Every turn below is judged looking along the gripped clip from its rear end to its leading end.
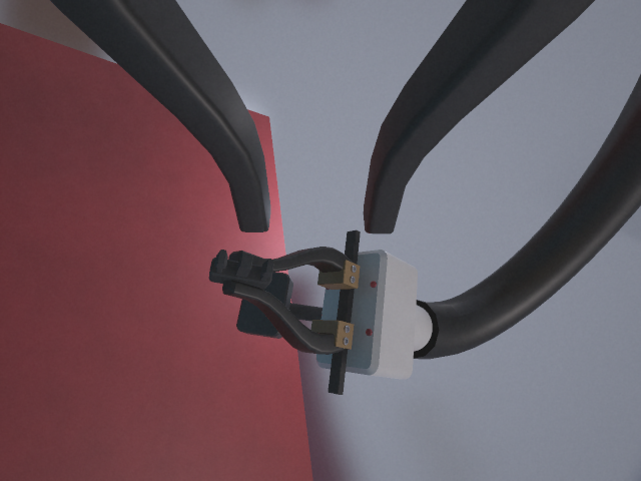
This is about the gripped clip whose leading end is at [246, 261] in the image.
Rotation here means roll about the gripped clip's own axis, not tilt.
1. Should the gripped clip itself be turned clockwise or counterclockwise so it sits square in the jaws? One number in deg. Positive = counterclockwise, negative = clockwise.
1
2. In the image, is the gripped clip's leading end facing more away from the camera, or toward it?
toward
